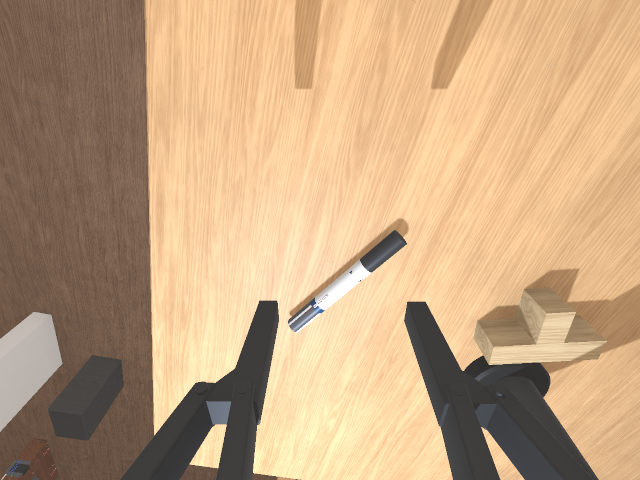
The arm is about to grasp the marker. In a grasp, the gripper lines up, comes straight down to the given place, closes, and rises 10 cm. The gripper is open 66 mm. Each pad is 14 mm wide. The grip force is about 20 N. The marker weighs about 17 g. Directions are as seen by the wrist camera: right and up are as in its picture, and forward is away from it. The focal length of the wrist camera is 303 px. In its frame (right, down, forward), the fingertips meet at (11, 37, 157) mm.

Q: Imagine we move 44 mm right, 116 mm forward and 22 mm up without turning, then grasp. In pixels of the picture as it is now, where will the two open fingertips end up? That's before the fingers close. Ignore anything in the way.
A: (344, 256) and (418, 257)

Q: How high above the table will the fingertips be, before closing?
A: 5 mm

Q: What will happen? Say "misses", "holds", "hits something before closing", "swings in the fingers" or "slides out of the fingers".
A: holds
